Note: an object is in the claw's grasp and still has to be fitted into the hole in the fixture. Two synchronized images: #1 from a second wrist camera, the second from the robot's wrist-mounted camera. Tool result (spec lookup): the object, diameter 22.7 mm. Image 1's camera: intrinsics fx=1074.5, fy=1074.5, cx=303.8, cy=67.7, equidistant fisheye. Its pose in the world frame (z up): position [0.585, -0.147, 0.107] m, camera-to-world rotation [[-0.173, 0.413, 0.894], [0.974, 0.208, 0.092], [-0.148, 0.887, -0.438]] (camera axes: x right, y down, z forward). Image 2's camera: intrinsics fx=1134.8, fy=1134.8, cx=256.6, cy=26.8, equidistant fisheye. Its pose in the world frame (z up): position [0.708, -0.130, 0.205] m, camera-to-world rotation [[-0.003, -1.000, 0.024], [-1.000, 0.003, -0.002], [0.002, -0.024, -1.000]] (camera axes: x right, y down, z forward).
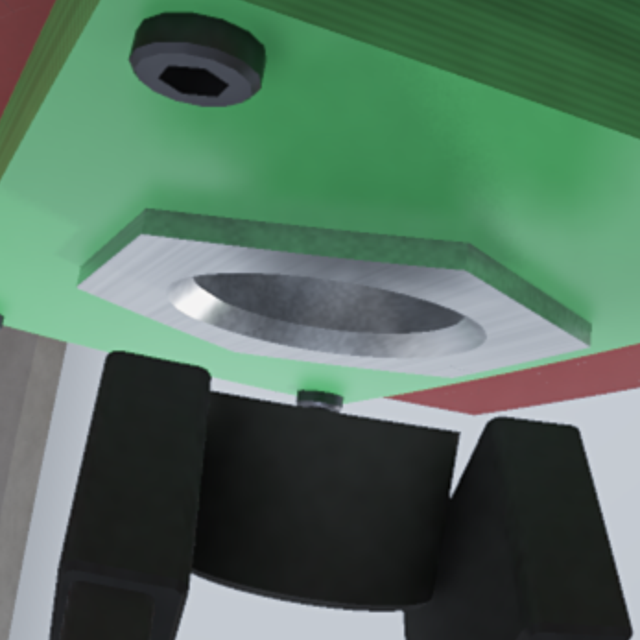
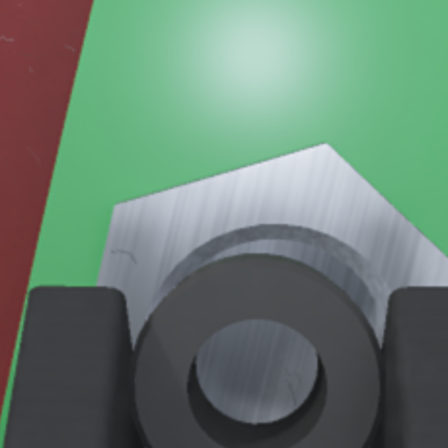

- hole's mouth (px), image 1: (325, 321)
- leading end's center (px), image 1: (331, 411)
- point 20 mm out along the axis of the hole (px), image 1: (290, 546)
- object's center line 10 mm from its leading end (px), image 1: (311, 523)
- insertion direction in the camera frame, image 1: [0.15, -0.89, 0.44]
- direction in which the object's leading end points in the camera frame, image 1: [0.17, -0.93, 0.31]
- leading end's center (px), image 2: (256, 364)
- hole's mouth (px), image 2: (274, 353)
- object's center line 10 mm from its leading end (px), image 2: (257, 378)
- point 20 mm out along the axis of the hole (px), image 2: (277, 410)
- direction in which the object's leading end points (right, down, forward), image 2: [0.00, 0.16, 0.99]
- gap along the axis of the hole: 8 mm
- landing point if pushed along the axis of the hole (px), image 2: (256, 345)
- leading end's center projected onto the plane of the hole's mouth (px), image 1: (343, 326)
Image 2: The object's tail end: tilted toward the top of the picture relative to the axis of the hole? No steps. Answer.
yes
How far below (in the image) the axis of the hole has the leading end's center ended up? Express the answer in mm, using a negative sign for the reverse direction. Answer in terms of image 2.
-1
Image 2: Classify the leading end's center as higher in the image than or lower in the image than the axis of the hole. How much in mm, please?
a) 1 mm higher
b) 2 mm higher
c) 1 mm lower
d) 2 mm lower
a
